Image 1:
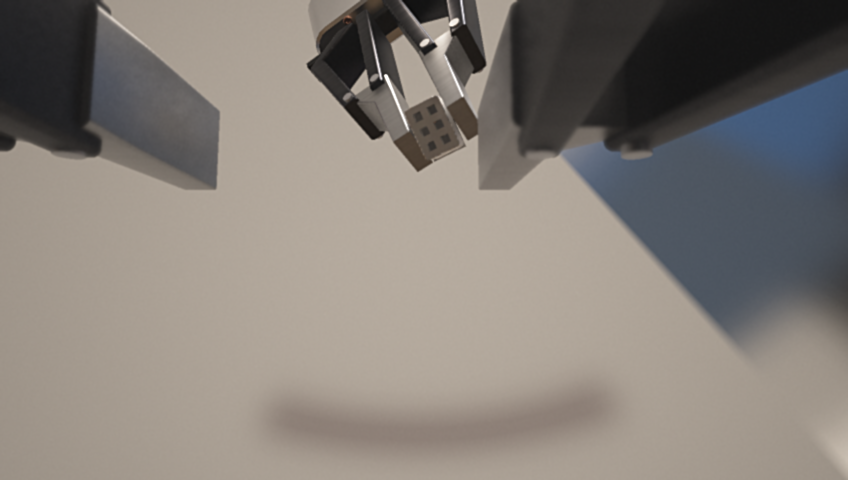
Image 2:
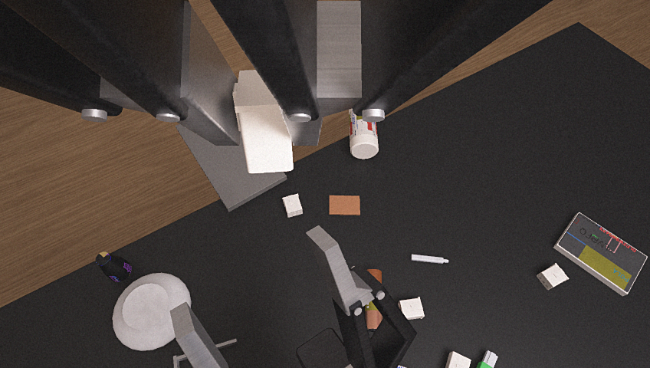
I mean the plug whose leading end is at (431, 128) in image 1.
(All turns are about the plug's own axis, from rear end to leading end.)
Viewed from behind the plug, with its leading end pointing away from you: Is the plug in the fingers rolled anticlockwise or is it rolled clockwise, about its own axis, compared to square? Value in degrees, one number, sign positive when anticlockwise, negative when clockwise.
6
